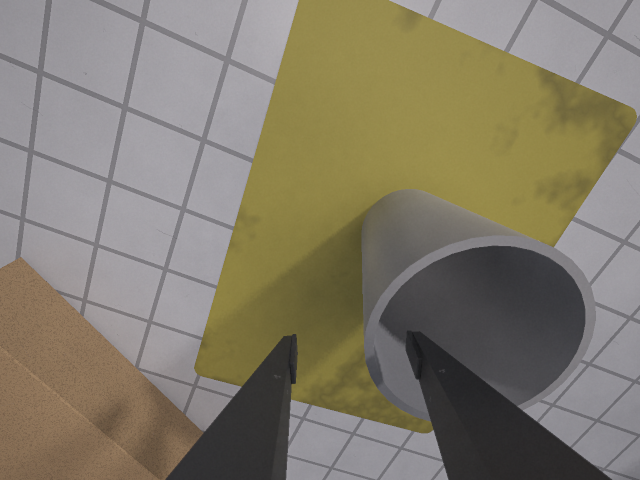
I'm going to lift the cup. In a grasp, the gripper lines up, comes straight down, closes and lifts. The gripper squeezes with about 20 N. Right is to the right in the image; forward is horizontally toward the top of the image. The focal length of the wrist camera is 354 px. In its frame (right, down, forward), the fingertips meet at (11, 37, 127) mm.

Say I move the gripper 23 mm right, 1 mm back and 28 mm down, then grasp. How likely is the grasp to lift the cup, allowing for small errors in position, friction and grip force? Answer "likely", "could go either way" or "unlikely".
could go either way

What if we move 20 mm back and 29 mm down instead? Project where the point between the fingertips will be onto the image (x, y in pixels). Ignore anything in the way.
(344, 336)

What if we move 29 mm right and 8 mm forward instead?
(434, 321)

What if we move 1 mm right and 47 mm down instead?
(344, 279)

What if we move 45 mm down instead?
(342, 281)
